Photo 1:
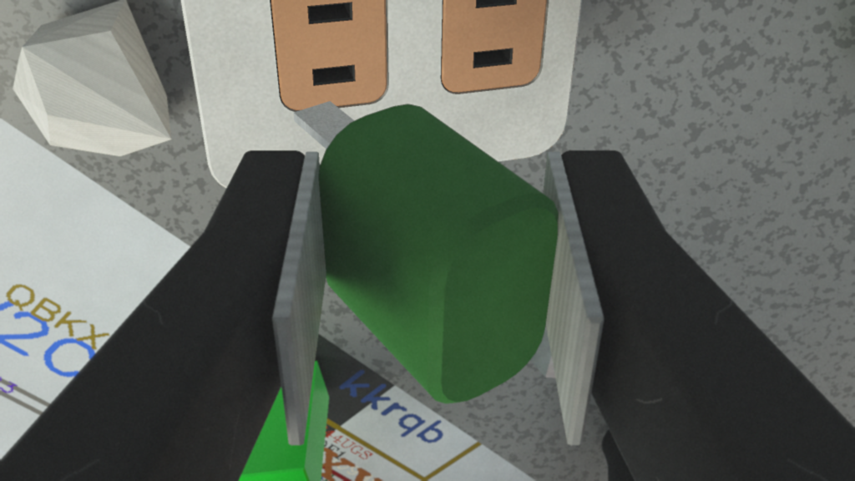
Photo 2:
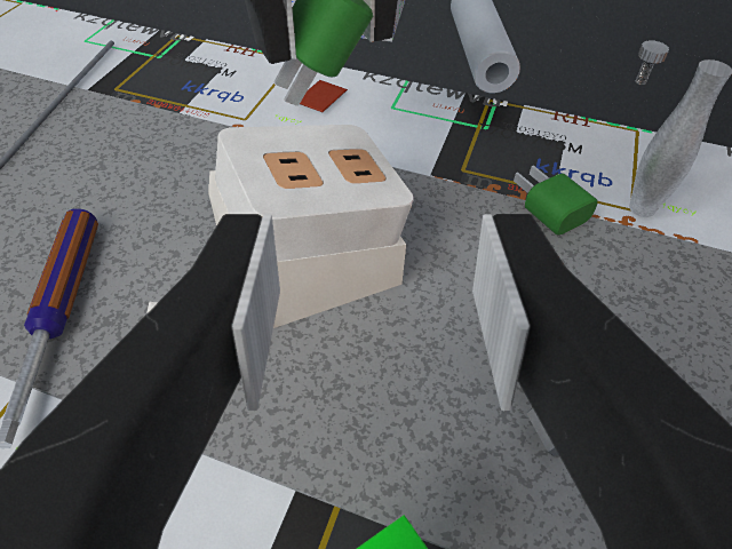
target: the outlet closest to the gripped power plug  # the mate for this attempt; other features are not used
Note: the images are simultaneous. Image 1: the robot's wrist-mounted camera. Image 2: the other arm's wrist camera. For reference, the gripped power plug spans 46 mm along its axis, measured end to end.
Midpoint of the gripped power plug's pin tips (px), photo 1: [313, 145]
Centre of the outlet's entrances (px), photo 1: [332, 44]
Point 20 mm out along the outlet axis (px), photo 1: [351, 92]
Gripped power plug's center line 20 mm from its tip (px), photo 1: [383, 207]
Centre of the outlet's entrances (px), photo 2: [293, 169]
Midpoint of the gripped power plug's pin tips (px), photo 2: [285, 94]
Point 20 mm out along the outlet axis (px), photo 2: [300, 130]
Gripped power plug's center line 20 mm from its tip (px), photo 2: [309, 51]
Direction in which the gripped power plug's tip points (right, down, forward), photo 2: [-0.54, 0.69, 0.48]
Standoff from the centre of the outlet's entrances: 36.8 mm
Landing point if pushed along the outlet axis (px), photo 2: [273, 170]
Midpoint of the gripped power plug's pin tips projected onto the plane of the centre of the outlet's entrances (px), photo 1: [284, 48]
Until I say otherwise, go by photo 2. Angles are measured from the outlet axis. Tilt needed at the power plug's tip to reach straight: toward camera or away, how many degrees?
Away, 8°
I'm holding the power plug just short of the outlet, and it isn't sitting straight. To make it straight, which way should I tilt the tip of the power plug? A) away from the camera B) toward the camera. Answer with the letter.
A
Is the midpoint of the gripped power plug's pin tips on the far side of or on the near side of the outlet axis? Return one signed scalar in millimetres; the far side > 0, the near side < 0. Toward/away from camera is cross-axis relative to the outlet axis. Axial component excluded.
-3.6
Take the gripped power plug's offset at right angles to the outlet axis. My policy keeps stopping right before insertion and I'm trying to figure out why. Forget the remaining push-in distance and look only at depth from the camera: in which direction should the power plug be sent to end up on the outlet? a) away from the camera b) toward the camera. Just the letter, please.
a
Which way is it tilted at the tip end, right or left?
left
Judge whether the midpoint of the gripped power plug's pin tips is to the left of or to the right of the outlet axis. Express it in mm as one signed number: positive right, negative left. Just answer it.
-8.5
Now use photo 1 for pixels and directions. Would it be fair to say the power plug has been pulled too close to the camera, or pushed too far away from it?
pulled
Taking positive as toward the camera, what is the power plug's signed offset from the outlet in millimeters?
+2.5 mm
